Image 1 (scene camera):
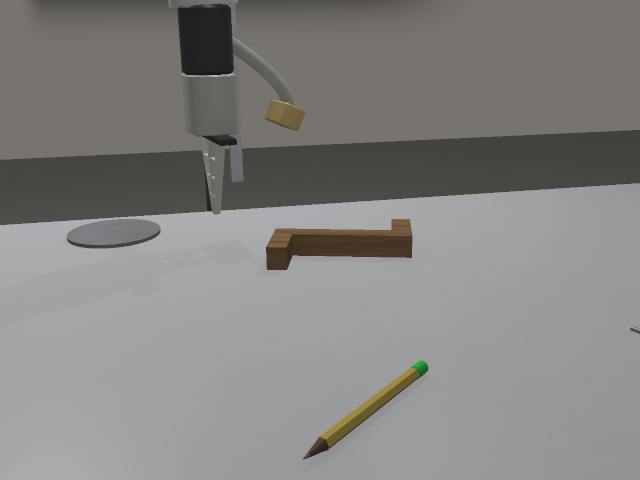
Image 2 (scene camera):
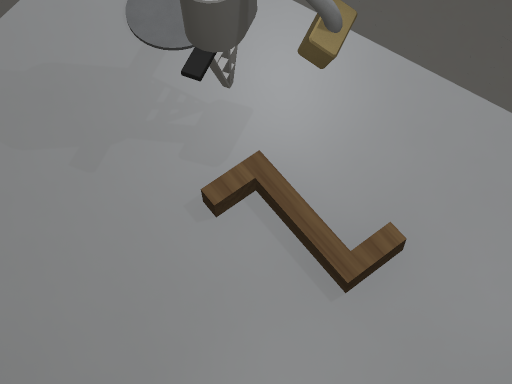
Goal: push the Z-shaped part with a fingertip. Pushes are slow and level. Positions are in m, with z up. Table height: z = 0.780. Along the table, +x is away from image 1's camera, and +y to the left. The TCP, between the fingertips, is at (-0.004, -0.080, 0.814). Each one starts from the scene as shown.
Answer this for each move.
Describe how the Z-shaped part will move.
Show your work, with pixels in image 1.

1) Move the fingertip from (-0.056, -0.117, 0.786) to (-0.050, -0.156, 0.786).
Center of mass: (342, 242)
Path: (247, 253) to (286, 251)
Looking along the push, its line passes 0.001 m right of the center of mass.
That leaves almost no lever to turn it.
Answer: It slides along with almost no turn.

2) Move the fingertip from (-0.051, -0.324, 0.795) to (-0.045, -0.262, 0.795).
Center of mass: (342, 242)
Path: (454, 241) to (391, 239)
The line of the push goes through the center of mass.
That leaves almost no lever to turn it.
Answer: It slides along with almost no turn.

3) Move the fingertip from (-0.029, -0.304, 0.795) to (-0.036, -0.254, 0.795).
Center of mass: (342, 242)
Path: (430, 234) to (383, 237)
Looking along the push, its line passes 0.001 m left of the center of mass.
That leaves almost no lever to turn it.
Answer: It slides along with almost no turn.

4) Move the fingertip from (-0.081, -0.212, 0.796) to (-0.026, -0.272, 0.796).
Center of mass: (342, 242)
Path: (343, 251) to (399, 233)
Looking along the push, its line passes 0.029 m right of the center of mass.
Pushing on the right turns it counterclockwise.
Answer: It slides, and turns counterclockwise by about 20° (seen from above).

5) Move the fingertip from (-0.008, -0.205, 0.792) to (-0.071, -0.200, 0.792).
Center of mass: (342, 242)
Path: (334, 232) to (330, 251)
Looking along the push, its line passes 0.010 m right of the center of mass.
Pushing on the right turns it counterclockwise.
Answer: It slides, and turns counterclockwise by about 25° (seen from above).
